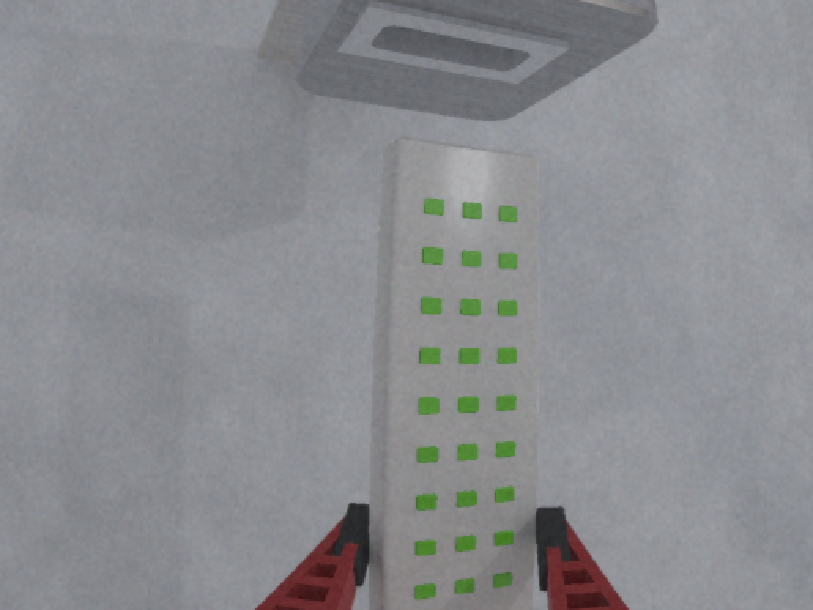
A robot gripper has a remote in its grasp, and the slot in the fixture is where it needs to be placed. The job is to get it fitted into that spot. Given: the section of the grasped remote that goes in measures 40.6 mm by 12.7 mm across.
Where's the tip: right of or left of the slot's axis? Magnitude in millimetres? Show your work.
Tip at (462,150), slot at (452,50)
Gap along the axis ≈ 28.8 mm
Pushed straight in, it lands at (463,50)
Its miss has a component of 10.9 px right
Scale that way ≈ 3.59 px/mm
Offset = 10.9 / 3.59 = 3.0 mm
So: 3.0 mm right
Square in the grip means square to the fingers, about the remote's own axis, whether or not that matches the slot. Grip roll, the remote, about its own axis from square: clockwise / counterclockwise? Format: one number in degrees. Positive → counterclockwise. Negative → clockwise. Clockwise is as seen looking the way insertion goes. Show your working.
Across its tip, its midline runs from (393,140) to (525,159)
Square in the fingers, that would run from (390,149) to (535,151)
So it's rolled about 28° clockwise
So: -28
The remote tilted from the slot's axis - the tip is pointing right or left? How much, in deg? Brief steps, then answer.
Tip at (462,150)
50 mm back along its center line: (458,343)
If it were straight, that would be at (461,343)
The difference has a component of 2.9 px left
At about 4.06 px/mm, that's 2.9 / 4.06 = 0.7 mm
Its tail end leans asin(0.7 / 50) = 1° that way, so its tip points right
So: 1 degree right
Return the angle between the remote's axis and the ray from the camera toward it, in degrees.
75
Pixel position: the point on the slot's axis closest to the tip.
(450,150)
